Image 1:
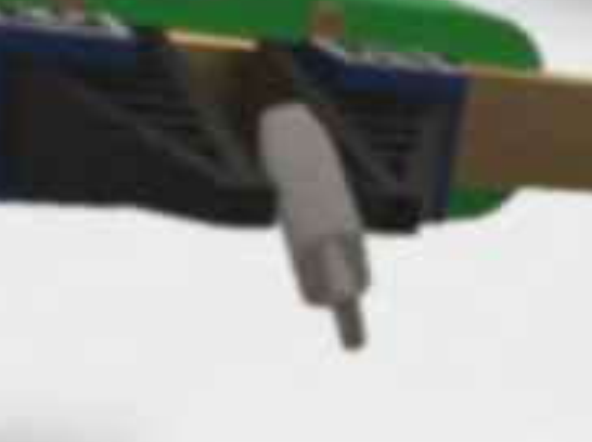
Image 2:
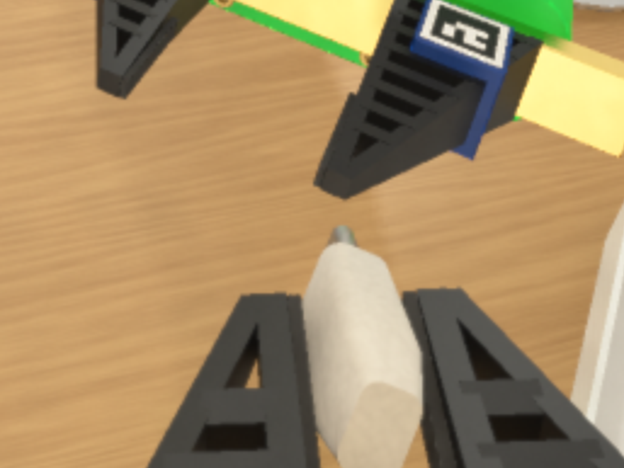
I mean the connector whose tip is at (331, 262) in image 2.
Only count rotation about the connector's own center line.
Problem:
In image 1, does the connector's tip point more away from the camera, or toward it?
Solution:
Toward
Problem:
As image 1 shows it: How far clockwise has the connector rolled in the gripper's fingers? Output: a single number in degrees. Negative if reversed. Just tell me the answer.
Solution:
-23.7
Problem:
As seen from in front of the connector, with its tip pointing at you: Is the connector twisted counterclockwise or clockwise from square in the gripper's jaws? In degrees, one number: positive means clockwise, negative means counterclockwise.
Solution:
-23.7
